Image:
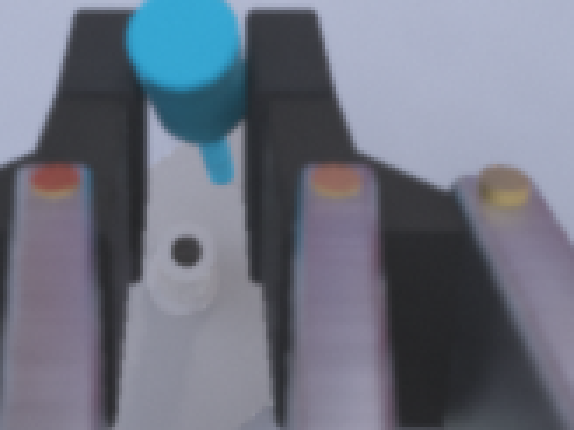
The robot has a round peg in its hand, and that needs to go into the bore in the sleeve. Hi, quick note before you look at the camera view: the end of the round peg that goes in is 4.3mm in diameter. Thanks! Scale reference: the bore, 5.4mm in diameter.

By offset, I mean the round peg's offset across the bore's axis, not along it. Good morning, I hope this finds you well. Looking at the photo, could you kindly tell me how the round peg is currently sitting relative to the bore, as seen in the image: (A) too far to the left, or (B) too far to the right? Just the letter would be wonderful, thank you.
B
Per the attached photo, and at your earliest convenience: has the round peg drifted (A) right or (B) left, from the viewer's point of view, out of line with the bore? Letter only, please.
A
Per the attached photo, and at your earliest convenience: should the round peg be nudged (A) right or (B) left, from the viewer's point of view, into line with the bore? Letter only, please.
B
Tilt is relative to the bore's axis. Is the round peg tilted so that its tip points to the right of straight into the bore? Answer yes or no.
yes
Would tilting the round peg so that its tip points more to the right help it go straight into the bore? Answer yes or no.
no
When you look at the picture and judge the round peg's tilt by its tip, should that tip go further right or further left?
The tip should go further left.
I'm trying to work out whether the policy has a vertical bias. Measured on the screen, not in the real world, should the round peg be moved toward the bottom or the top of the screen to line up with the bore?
Bottom
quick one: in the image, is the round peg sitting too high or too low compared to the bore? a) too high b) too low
a
